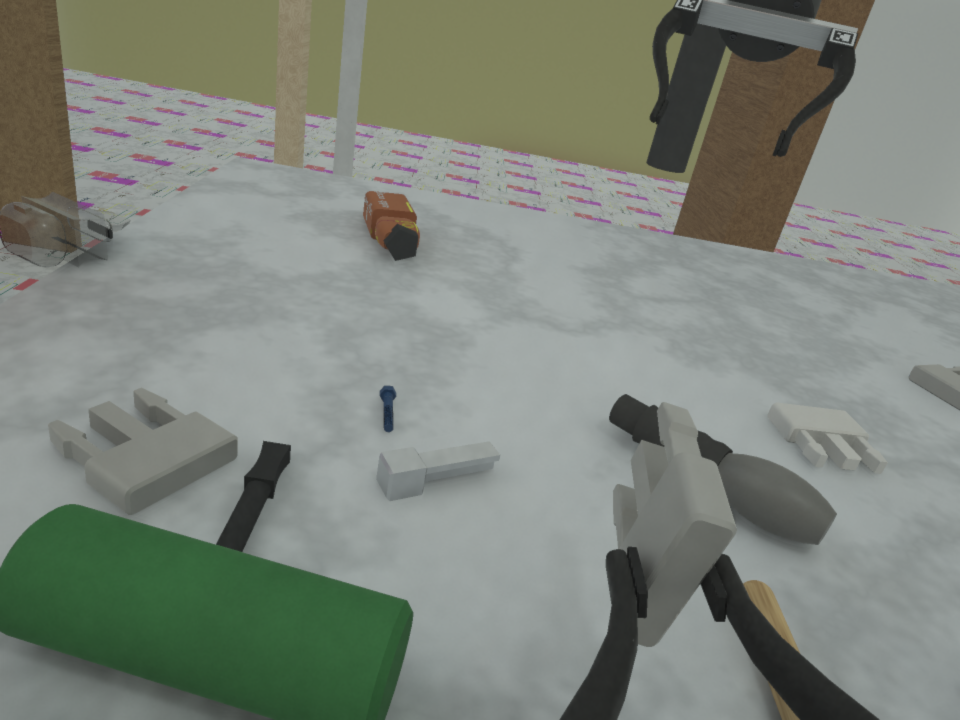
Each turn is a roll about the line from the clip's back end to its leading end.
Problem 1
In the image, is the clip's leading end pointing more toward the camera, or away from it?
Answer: Away
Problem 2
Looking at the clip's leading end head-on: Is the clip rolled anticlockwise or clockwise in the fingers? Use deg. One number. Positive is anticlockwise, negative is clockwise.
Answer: 19.6
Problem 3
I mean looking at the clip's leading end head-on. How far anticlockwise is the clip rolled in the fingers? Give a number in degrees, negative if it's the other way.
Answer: 19.6
